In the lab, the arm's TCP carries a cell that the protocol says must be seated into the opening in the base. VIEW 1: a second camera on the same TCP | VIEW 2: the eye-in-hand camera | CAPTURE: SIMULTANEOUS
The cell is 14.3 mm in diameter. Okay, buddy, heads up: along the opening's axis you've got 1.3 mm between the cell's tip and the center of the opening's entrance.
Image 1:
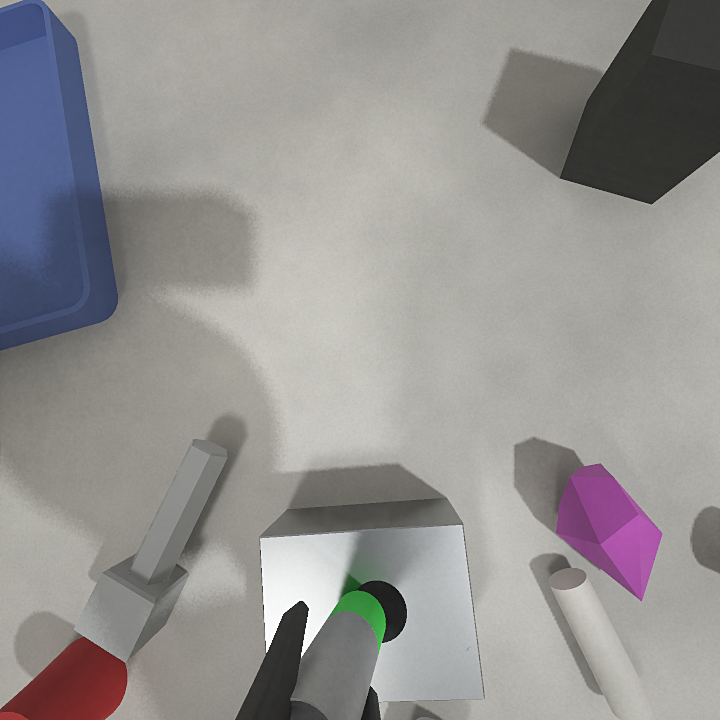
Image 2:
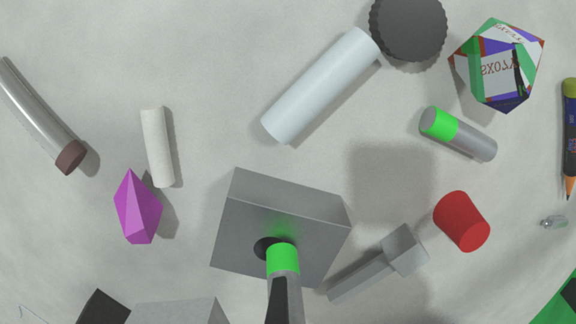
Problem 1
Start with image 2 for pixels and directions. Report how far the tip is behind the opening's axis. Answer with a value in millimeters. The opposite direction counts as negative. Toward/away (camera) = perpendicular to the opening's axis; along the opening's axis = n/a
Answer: +0.3

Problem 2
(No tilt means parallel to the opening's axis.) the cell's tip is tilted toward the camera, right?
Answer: yes

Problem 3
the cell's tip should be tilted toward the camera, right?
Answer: no

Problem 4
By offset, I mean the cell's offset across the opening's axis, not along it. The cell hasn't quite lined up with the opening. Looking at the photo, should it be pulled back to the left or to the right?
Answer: It should be pulled back to the left.

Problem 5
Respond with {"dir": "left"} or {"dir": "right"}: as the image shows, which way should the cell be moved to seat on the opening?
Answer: {"dir": "left"}
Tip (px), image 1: (359, 620)
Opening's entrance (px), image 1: (377, 611)
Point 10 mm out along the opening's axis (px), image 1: (376, 633)
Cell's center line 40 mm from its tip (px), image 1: (316, 715)
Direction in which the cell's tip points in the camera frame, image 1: [0.19, 0.26, 0.95]
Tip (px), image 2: (281, 251)
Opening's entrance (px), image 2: (270, 249)
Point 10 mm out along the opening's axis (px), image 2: (270, 264)
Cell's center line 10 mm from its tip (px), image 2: (282, 269)
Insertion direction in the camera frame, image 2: [-0.03, -0.41, 0.91]
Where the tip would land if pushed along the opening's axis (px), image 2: (281, 250)
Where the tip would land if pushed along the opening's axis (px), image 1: (359, 617)

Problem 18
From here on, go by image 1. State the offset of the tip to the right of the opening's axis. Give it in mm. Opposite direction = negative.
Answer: -4.6

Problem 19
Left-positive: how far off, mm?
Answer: 4.6 mm
